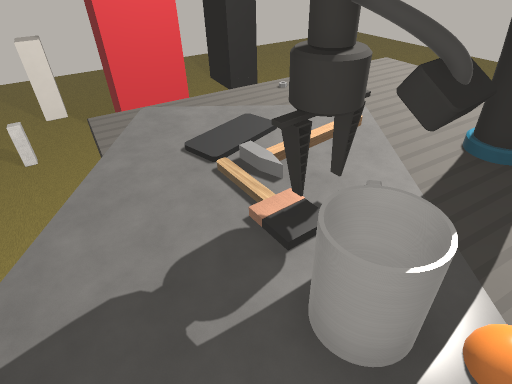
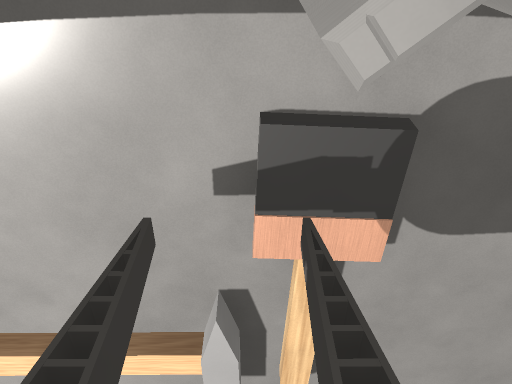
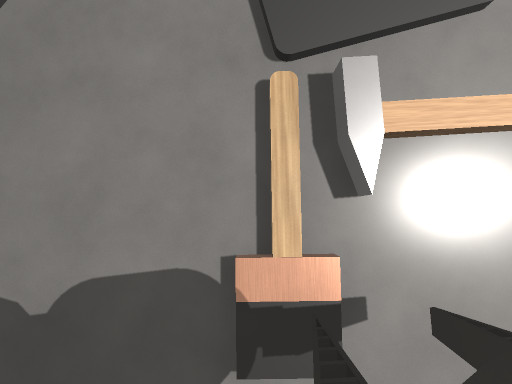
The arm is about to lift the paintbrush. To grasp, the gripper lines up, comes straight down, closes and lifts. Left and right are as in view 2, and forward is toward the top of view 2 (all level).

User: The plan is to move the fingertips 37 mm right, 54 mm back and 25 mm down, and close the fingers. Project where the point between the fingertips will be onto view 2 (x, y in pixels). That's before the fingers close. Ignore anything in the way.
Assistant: [303, 279]

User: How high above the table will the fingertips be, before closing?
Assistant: 7 mm

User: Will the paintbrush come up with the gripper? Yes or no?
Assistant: Yes

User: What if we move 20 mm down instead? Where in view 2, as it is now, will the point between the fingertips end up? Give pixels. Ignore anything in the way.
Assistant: [229, 202]

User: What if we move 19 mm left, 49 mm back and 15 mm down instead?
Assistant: [195, 288]

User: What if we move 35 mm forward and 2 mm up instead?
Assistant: [223, 157]
